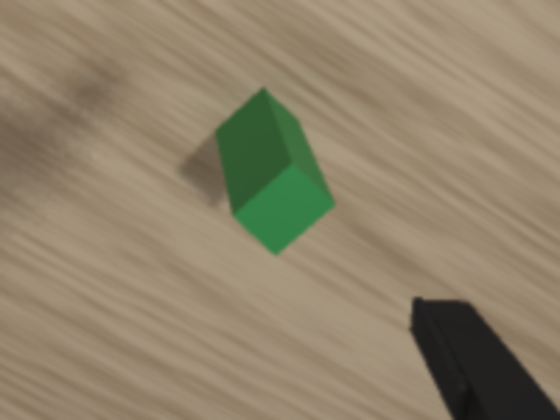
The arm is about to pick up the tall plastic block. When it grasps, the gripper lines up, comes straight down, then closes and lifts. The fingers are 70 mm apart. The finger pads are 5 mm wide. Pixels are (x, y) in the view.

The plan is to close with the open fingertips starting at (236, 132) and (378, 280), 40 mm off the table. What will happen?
It's held firmly, and lifts cleanly.
